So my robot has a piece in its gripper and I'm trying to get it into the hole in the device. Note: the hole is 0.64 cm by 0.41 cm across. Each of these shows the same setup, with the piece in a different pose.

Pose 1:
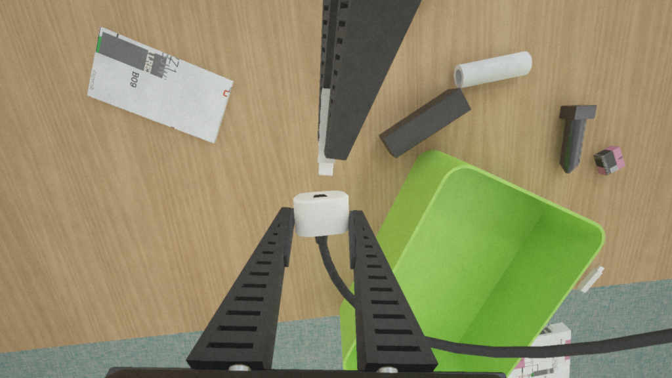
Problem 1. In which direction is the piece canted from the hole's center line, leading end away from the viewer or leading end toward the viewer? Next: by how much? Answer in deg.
1° toward
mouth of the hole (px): [319, 195]
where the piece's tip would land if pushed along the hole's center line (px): [326, 197]

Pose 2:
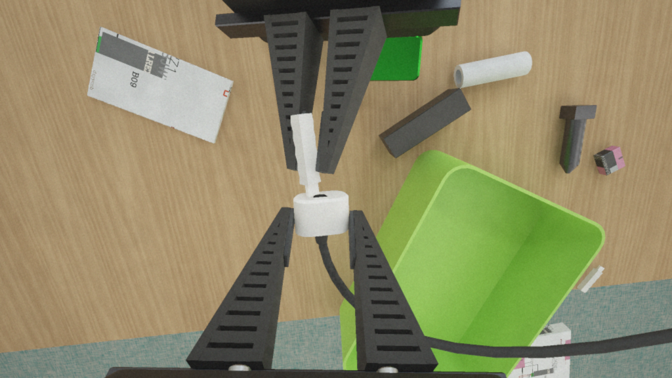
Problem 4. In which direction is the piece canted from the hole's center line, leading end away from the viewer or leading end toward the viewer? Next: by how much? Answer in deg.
1° toward
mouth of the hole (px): [319, 195]
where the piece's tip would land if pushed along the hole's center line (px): [312, 196]
